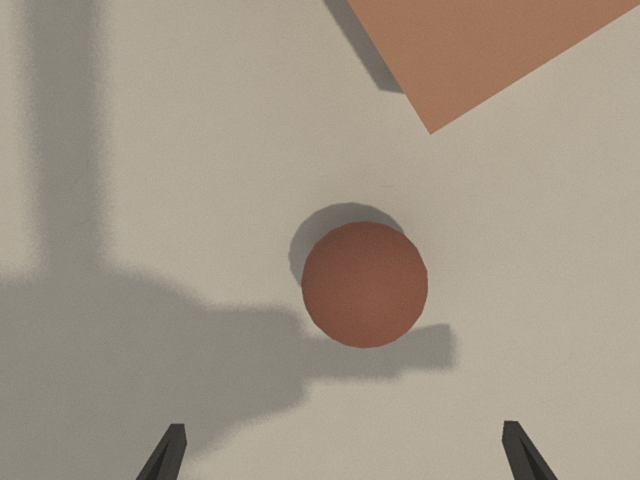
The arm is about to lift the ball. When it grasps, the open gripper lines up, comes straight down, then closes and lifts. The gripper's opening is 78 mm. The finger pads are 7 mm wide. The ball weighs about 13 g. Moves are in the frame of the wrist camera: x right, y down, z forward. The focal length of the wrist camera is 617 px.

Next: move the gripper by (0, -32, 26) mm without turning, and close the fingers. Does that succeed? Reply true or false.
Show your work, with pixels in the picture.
Open fingertips: (203, 295) and (474, 291)
Their height above the table: 10 mm
Way in: clear.
The fingers overlap it by 24 mm from their tips.
Width at the pads: 32 mm
Once gripped, the pads press on it about 20° from head-on.
Weight: about 13 g
Center of mass: (364, 284), 7 mm horizontally from the middle of where it's gripped
The pads can hold that.
Answer: true
